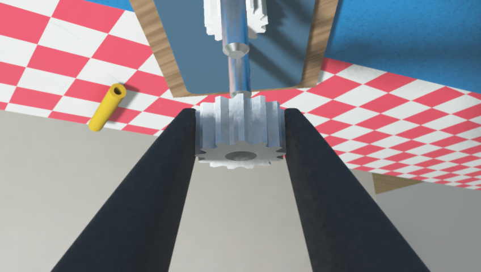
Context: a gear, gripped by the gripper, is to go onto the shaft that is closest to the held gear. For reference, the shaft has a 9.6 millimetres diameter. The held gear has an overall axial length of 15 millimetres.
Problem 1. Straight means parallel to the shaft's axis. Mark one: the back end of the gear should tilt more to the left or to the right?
right
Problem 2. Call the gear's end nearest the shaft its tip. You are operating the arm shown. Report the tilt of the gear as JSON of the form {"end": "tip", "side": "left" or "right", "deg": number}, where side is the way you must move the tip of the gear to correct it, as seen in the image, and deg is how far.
{"end": "tip", "side": "left", "deg": 2}
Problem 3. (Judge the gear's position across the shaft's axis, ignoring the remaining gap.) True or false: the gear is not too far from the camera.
True
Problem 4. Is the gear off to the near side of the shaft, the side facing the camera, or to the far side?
near
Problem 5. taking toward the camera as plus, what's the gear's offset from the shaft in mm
+1.8 mm
